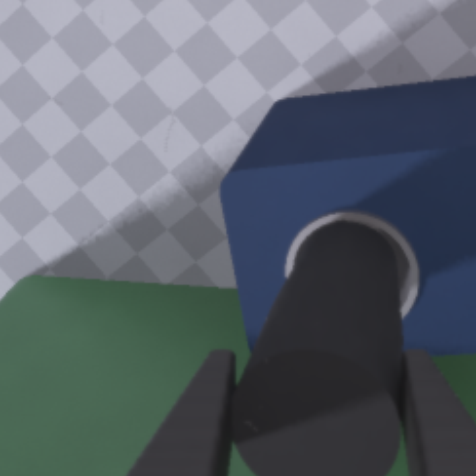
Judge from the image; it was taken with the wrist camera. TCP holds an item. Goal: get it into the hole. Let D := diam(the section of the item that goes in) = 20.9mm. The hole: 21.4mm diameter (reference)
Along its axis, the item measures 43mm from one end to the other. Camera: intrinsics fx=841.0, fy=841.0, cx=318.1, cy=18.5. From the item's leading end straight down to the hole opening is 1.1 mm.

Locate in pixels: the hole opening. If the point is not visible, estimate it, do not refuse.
(351, 275)
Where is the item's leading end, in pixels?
(349, 266)
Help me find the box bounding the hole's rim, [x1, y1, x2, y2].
[292, 219, 411, 329]
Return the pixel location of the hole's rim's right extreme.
(410, 289)
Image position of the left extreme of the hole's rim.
(293, 261)
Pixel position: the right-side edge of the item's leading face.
(396, 277)
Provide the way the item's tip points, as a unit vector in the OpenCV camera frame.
[0.14, -0.20, 0.97]
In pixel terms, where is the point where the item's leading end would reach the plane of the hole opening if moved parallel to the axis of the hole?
(350, 263)
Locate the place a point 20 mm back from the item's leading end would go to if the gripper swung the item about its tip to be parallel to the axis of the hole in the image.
(335, 328)
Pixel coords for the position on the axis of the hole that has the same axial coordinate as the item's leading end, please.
(350, 278)
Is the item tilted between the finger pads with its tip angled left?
No
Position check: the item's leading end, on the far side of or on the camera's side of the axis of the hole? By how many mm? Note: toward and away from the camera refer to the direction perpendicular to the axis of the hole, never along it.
2.3 mm to the camera's side
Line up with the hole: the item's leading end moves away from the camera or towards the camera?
Away
